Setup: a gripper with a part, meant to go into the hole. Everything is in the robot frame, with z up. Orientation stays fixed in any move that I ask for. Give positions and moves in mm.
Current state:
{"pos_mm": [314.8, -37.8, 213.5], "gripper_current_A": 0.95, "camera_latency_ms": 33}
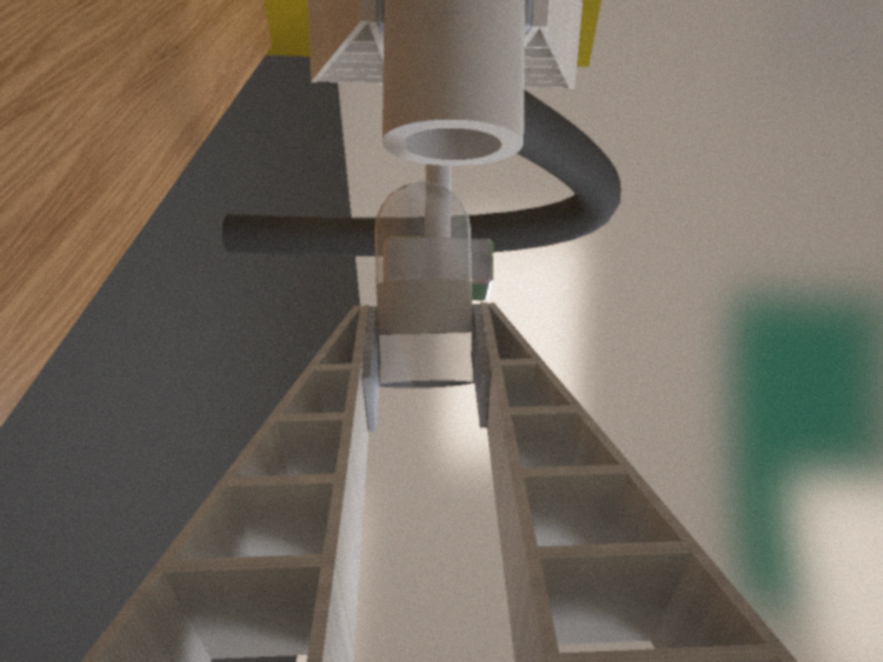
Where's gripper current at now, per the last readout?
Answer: 0.95 A
